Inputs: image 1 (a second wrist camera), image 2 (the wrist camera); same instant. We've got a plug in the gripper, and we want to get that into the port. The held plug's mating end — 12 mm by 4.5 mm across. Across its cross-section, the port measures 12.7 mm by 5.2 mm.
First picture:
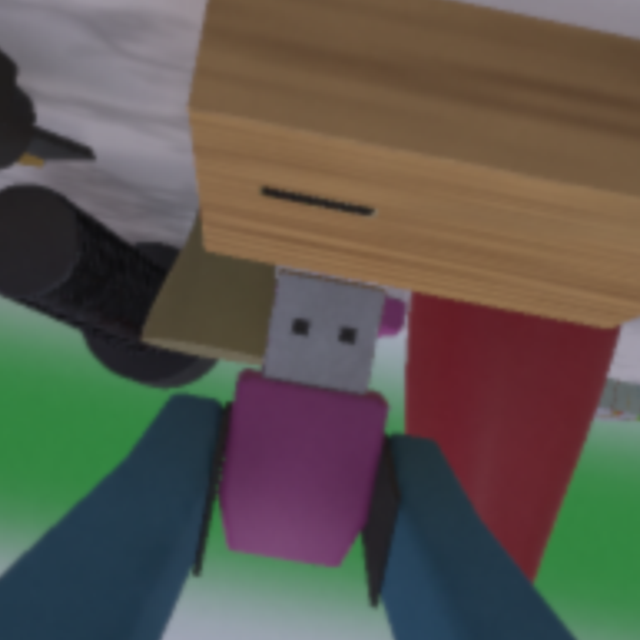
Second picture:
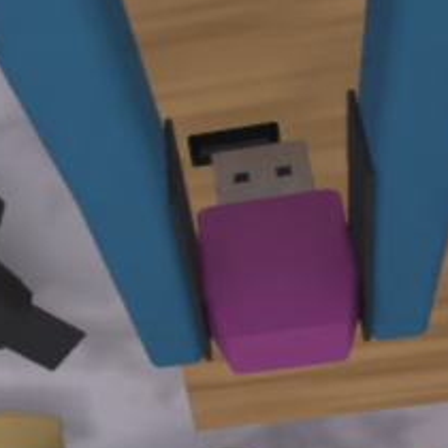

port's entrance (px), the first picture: (317, 201)
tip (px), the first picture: (332, 279)
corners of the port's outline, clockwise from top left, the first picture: (262, 186), (375, 208), (370, 216), (261, 195)
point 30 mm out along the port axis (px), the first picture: (270, 462)
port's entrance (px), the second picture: (234, 144)
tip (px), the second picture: (259, 158)
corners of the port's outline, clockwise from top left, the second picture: (186, 135), (278, 120), (282, 154), (191, 168)
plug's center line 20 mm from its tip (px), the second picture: (276, 270)
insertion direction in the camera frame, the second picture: [0.02, -0.65, 0.76]
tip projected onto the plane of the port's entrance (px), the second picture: (255, 127)
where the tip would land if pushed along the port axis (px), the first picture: (346, 203)
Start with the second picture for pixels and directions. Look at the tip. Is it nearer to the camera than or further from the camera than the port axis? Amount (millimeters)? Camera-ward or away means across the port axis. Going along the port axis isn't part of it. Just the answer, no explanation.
2 mm nearer
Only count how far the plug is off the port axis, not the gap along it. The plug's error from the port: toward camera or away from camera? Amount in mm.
Toward camera, 2 mm.
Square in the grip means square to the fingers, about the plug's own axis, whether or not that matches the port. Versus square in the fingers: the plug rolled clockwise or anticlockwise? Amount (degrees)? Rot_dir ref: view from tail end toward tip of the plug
0°
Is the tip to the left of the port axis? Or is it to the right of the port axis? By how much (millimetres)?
3 mm right
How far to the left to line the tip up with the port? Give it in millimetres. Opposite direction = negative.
3
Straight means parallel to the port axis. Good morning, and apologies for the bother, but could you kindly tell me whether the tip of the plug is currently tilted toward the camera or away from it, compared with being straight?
Toward
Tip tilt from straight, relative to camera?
11° toward the camera.
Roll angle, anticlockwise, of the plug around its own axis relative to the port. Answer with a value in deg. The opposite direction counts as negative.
0
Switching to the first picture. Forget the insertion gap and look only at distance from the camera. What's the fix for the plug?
Move it away from the camera.
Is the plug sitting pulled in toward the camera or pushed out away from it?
Pulled in toward the camera, 2 mm.
